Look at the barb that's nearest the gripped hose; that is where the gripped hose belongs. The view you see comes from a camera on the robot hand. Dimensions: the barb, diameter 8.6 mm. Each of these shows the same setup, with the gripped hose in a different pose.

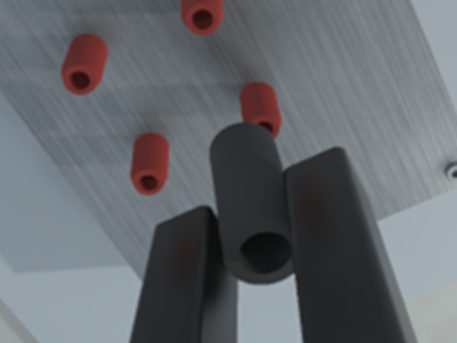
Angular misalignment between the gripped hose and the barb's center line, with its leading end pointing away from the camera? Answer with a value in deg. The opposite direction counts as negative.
-1
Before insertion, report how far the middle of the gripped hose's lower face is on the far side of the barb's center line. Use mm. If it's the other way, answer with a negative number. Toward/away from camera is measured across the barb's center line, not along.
0
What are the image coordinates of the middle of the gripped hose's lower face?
(242, 151)
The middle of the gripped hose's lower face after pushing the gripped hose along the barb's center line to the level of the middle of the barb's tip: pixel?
(240, 135)
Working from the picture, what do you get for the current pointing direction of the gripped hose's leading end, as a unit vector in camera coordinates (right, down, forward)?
[-0.09, -0.48, 0.87]

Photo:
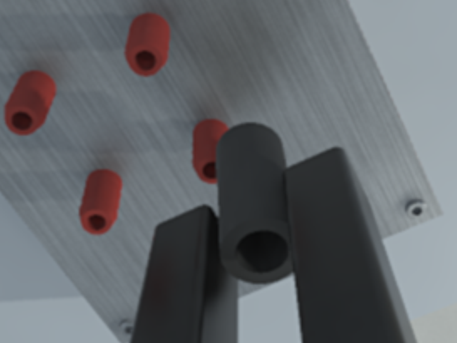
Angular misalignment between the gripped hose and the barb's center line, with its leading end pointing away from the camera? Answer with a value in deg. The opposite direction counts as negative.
0
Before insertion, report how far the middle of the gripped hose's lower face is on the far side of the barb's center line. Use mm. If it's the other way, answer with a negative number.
-4
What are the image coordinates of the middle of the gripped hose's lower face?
(249, 151)
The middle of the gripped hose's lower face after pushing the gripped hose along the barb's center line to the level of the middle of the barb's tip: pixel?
(249, 150)
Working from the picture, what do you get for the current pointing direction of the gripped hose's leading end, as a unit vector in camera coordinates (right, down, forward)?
[-0.04, -0.47, 0.88]
